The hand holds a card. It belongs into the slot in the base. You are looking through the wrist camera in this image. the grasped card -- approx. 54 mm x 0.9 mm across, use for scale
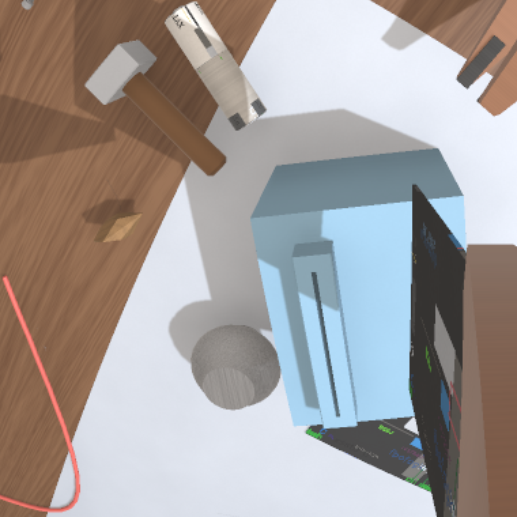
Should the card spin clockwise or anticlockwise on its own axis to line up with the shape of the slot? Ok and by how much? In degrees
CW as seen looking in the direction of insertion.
6° anticlockwise
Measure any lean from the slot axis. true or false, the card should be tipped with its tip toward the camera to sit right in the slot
true
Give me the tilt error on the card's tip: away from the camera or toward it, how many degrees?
Away from the camera, 8°
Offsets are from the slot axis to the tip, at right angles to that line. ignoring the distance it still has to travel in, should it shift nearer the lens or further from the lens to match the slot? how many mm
further from the lens, 33.6 mm
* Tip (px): (412, 292)
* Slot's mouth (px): (326, 350)
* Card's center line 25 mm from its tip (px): (426, 334)
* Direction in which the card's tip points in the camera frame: [-0.04, -0.23, 0.97]
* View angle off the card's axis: 21°
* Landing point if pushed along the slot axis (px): (405, 250)
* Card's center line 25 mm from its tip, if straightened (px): (422, 348)
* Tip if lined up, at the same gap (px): (322, 402)
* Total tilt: 8°
